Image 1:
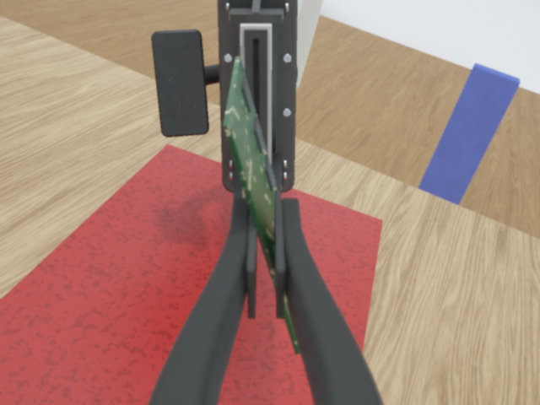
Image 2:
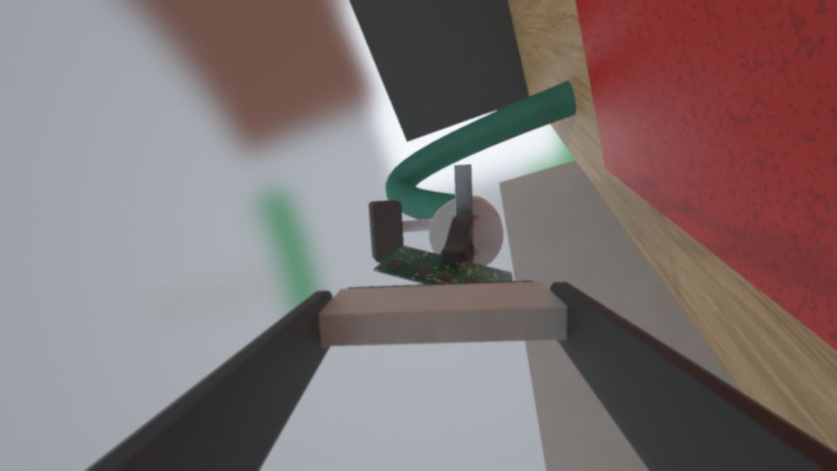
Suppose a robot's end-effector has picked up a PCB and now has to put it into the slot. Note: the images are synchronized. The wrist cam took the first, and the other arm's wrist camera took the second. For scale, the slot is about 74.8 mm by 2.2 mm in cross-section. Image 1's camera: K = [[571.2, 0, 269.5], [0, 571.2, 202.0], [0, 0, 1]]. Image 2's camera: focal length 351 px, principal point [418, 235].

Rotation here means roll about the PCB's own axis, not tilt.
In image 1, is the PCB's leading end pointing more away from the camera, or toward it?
away

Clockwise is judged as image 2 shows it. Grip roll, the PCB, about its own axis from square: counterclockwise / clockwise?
clockwise

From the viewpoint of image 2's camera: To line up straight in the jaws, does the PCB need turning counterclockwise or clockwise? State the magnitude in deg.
counterclockwise, 15 degrees

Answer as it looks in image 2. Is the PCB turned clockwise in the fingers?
yes

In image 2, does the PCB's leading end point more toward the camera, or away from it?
toward
